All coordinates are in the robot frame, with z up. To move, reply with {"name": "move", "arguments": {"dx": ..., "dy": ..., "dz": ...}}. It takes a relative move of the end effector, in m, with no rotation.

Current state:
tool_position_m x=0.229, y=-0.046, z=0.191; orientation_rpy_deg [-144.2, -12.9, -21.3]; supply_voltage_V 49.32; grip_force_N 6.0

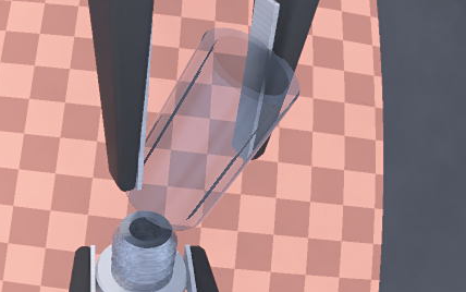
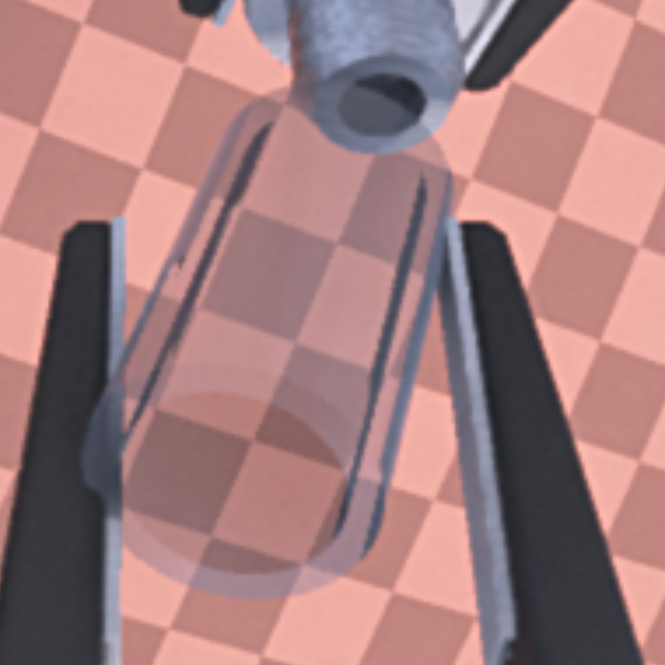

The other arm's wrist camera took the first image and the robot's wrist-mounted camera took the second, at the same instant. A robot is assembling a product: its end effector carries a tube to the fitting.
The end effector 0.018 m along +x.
{"name": "move", "arguments": {"dx": 0.018, "dy": 0.000, "dz": 0.000}}

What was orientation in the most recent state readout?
[-144.2, -12.9, -21.3]
